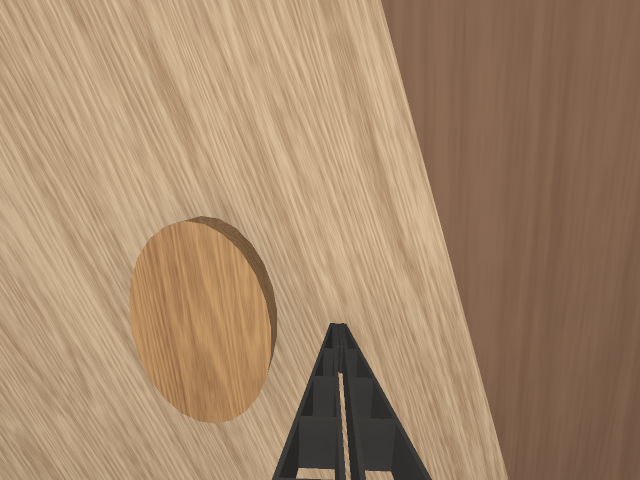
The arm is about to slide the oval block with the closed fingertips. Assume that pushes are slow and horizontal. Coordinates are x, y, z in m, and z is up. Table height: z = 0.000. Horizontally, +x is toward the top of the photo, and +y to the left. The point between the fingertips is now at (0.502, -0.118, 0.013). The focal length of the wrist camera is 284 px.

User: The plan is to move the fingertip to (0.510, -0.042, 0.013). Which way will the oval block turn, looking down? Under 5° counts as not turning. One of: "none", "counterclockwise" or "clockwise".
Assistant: none
